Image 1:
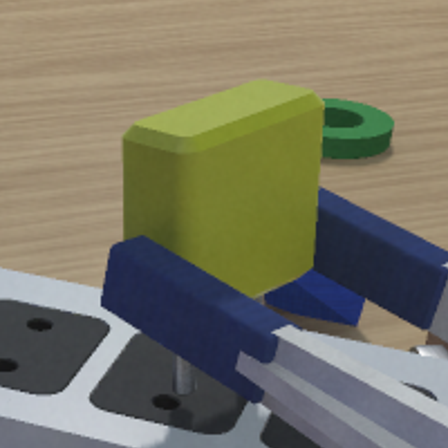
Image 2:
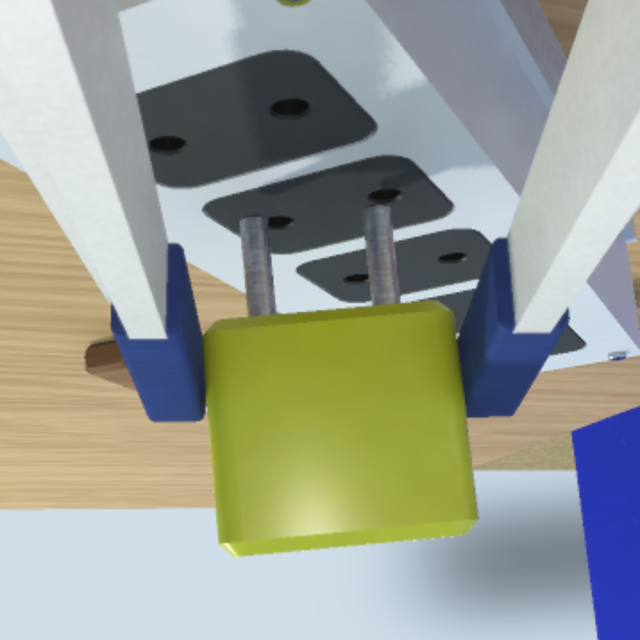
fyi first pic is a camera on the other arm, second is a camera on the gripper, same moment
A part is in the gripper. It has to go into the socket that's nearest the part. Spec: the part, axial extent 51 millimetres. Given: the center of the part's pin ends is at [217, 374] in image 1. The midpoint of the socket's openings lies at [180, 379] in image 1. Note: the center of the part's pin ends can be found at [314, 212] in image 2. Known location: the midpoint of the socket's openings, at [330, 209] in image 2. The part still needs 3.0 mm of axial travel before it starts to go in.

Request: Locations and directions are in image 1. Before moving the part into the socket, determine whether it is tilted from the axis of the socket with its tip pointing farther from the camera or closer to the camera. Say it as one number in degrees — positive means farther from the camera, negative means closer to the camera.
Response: -2

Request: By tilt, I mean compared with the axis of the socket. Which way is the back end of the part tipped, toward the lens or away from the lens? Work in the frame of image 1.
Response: Away from the lens

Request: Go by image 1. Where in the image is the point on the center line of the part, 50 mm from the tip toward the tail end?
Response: [225, 112]

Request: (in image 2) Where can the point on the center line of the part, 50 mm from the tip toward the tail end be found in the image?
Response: [347, 539]

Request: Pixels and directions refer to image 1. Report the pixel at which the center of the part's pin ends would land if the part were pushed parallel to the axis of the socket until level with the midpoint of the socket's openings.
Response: [215, 388]

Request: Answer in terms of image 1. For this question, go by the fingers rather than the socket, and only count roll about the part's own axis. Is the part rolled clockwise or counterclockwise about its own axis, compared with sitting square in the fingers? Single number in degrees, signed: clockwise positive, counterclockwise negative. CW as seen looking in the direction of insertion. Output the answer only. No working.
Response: 0

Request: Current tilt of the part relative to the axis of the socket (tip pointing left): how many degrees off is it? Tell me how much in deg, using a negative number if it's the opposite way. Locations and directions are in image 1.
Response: -6

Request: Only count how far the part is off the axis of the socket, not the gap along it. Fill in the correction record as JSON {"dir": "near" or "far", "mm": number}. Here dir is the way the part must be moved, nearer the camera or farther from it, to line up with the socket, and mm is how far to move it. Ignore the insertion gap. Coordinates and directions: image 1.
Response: {"dir": "far", "mm": 2}

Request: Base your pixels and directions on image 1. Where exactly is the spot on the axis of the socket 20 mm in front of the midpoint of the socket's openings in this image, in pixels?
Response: [191, 285]

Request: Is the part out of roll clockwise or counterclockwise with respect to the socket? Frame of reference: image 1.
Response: clockwise

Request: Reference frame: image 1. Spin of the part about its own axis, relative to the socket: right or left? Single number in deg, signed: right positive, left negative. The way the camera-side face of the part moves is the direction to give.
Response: -26

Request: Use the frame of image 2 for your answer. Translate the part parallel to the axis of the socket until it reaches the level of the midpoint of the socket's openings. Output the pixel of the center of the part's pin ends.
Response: [313, 194]

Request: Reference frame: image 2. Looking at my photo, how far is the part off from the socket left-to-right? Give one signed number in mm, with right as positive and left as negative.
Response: -3 mm

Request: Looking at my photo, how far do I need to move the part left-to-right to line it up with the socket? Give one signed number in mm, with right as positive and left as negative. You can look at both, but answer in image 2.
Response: +3 mm
